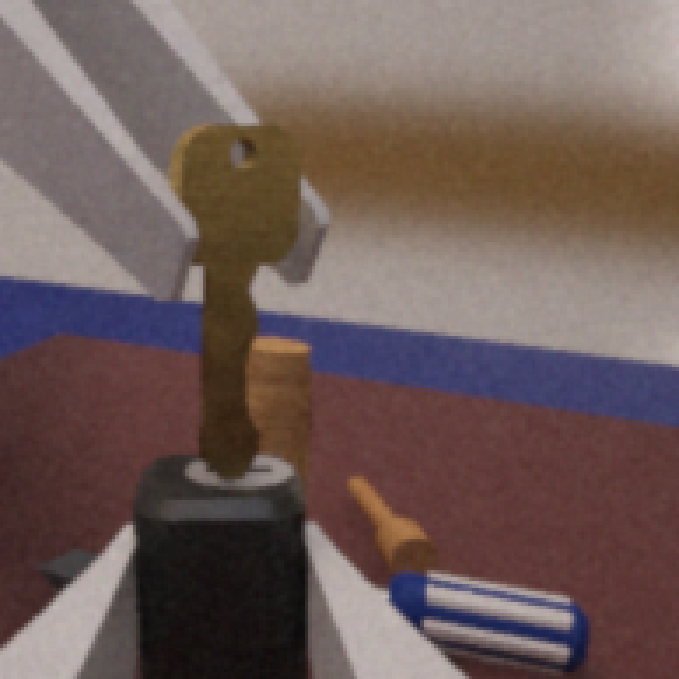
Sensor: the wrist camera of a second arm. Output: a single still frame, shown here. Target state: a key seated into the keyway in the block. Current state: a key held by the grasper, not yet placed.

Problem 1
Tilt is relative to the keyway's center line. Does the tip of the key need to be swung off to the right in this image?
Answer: Yes.

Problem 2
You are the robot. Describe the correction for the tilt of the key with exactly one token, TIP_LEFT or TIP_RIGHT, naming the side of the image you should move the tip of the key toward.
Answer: TIP_RIGHT

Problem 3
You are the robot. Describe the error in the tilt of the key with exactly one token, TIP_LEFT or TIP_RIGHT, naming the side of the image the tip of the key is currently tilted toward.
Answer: TIP_LEFT

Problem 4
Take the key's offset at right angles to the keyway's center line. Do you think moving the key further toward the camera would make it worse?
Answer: Yes

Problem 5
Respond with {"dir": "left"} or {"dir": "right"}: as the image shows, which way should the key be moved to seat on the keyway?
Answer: {"dir": "right"}
